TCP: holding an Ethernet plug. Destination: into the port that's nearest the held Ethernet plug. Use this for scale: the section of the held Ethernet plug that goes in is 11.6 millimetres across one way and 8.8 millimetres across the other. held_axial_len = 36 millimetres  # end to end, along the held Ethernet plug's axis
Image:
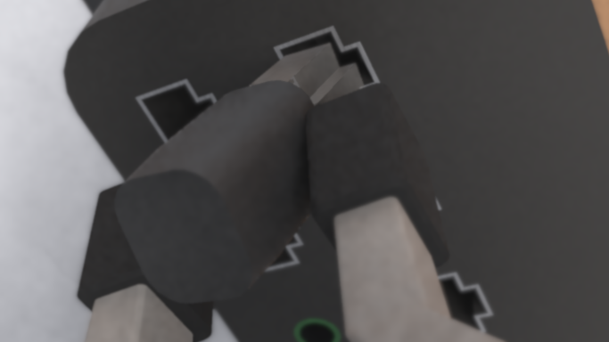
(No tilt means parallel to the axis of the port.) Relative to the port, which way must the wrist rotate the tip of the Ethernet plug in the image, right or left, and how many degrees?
Left, 16 degrees
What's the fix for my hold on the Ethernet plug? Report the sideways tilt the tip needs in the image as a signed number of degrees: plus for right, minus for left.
-16°
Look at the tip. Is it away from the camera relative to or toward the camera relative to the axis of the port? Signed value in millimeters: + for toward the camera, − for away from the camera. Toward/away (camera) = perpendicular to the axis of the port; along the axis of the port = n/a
1.0
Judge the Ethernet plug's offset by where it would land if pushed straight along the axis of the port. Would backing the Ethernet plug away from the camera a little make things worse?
No
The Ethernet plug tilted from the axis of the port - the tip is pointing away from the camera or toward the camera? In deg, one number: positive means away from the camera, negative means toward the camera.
7
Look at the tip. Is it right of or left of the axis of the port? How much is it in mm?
Right, 0.2 mm
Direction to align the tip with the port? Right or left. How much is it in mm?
Left, 0.2 mm
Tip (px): (324, 90)
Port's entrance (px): (324, 78)
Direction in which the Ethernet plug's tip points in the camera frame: [0.42, -0.36, 0.83]
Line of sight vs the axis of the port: 32°
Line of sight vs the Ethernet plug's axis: 31°
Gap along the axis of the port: 4.4 mm
